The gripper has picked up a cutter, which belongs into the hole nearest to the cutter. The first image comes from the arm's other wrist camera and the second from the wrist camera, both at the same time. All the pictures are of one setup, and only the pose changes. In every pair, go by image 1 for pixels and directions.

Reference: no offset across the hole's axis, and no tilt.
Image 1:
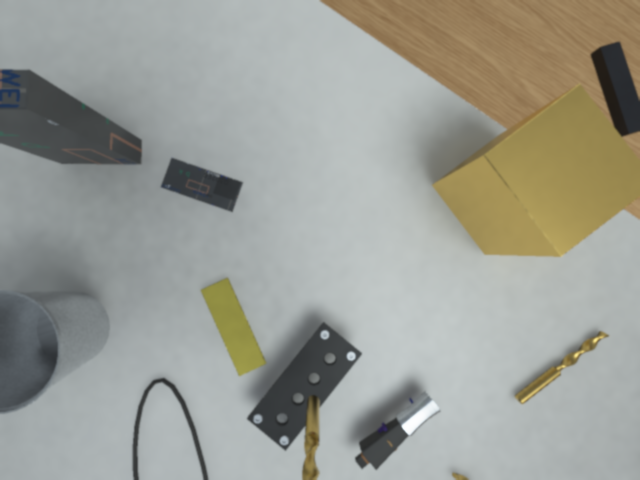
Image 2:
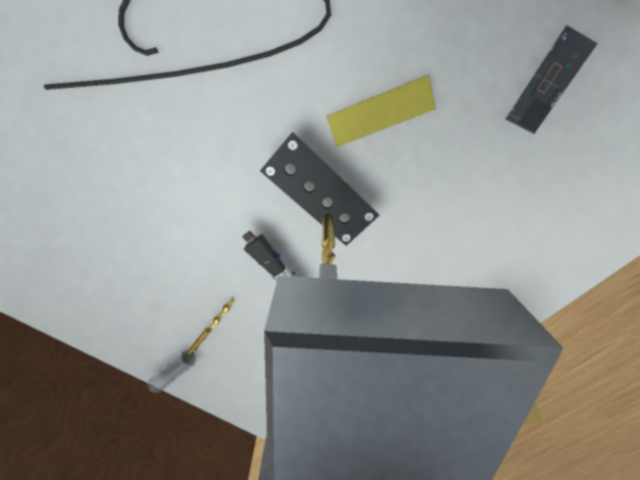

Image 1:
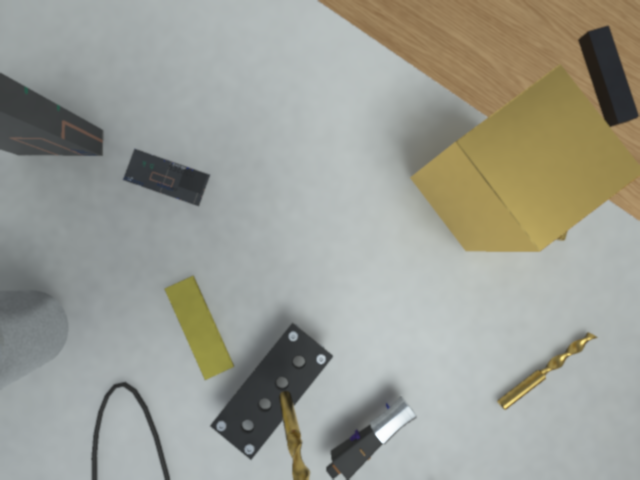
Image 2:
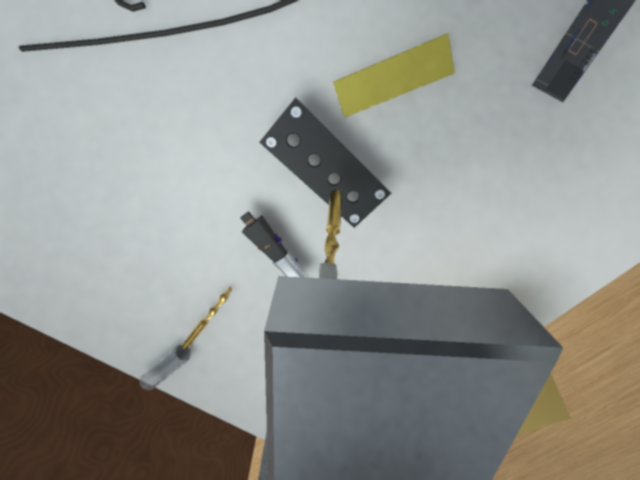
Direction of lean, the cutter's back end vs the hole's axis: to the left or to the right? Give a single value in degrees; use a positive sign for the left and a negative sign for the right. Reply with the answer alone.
-12.9

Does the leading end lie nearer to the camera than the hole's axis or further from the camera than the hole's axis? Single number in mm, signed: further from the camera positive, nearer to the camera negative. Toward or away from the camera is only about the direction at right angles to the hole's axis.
-1.8

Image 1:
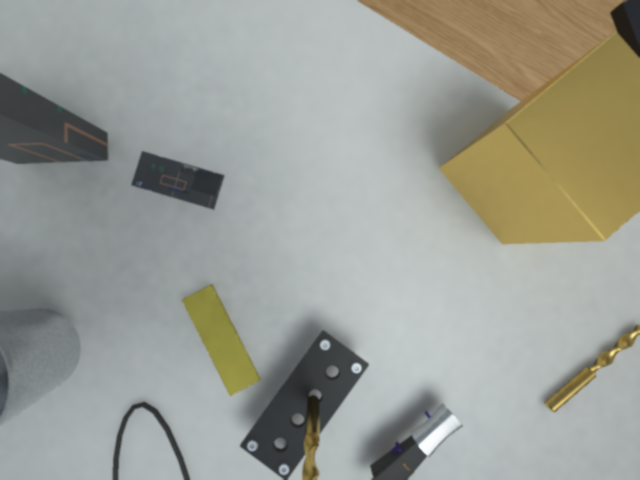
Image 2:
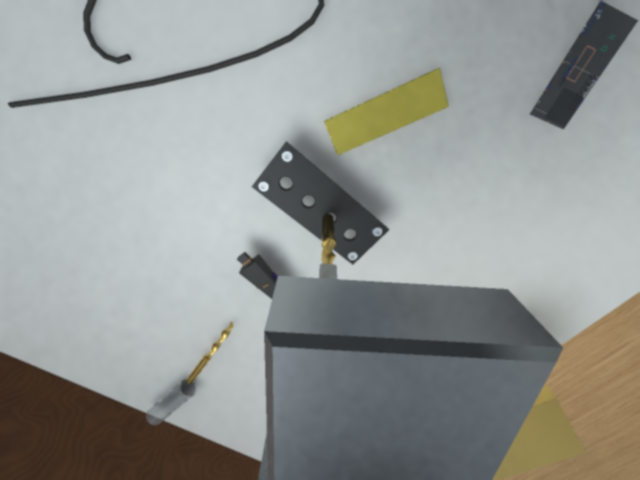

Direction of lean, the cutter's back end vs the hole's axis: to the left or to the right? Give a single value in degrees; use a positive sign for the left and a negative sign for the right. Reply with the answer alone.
0.0

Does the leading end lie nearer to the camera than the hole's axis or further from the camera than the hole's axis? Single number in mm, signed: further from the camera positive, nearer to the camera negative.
1.3

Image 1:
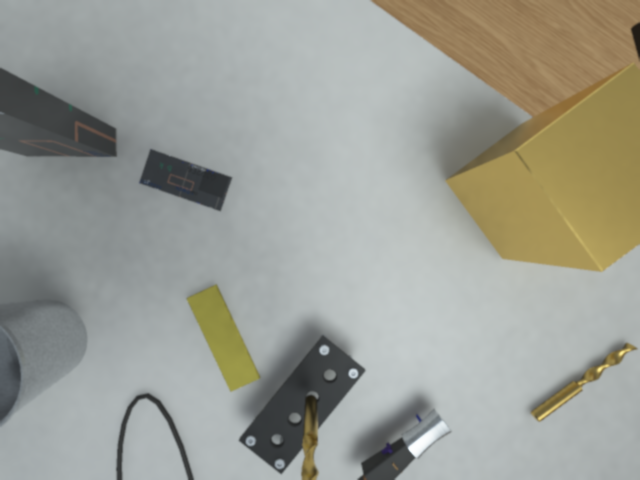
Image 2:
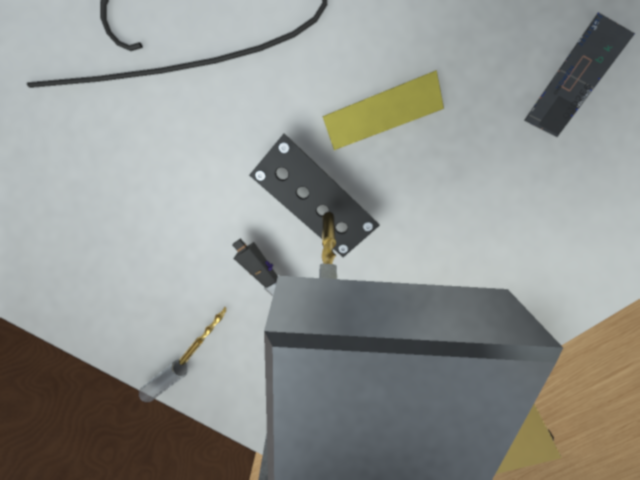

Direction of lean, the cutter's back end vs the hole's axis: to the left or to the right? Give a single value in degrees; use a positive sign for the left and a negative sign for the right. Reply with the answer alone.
-0.9

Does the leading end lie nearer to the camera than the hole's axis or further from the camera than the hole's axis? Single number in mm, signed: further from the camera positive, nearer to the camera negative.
-4.0

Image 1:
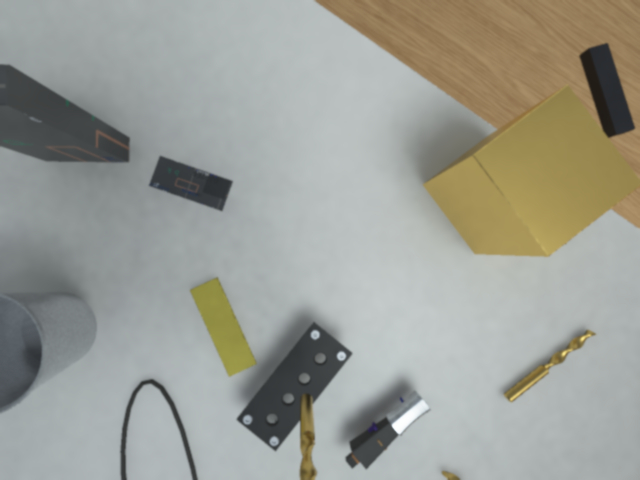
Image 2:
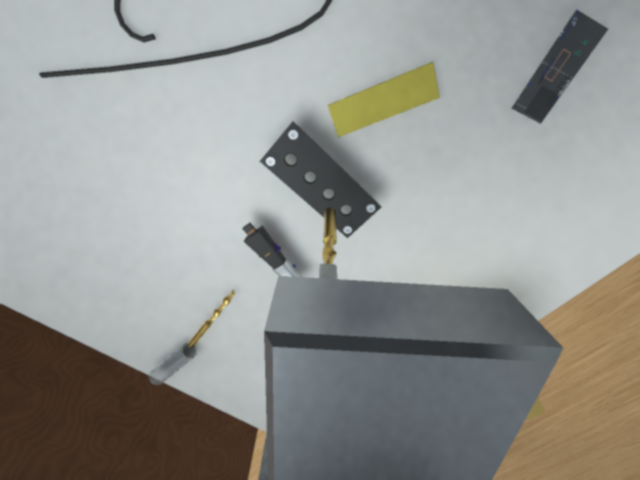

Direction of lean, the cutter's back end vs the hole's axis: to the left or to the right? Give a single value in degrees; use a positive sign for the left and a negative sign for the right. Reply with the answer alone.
-2.2

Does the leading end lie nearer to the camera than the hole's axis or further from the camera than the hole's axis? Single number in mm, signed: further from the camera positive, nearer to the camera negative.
-1.0
